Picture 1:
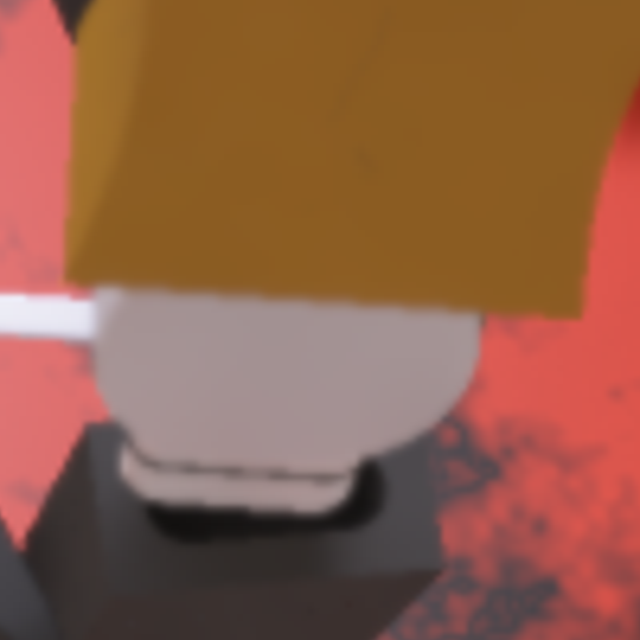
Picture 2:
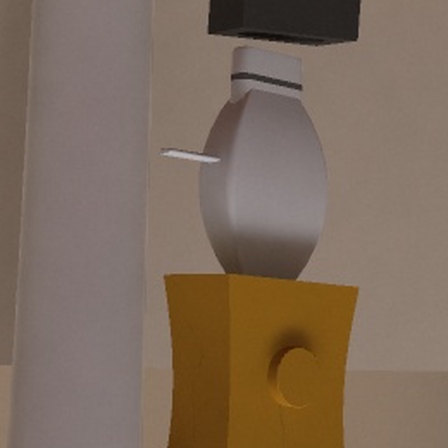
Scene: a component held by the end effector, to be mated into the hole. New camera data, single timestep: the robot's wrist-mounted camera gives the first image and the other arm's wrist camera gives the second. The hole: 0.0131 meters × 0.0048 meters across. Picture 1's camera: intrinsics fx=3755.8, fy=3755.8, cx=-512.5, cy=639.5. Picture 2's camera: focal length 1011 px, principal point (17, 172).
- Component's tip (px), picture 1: (234, 477)
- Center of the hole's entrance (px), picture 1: (265, 494)
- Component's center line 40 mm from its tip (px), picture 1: (353, 75)
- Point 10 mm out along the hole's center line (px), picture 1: (306, 438)
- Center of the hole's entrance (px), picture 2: (281, 37)
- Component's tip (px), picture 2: (267, 54)
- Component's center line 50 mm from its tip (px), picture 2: (257, 419)
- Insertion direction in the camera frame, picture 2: [0.07, -1.00, -0.02]
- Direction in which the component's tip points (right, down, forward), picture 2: [0.07, -0.99, 0.15]
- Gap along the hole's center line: 2.7 mm
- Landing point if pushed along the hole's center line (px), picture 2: (269, 35)
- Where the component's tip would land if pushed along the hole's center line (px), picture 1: (224, 491)
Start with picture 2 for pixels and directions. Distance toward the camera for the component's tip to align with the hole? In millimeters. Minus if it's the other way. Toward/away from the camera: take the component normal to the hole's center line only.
-1.4
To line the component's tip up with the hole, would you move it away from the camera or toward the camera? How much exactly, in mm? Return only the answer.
Away, 1.4 mm
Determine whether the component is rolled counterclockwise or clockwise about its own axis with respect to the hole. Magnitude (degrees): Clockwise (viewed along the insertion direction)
Clockwise, 11°
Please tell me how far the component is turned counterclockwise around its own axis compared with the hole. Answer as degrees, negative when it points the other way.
-11
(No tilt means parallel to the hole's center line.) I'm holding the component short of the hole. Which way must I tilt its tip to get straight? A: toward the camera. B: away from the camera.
A
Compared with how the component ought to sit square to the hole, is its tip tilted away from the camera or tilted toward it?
Away from the camera
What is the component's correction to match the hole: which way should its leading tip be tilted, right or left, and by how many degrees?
Right, 2 degrees
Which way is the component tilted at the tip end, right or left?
Left
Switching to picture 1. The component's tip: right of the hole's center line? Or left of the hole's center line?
Left
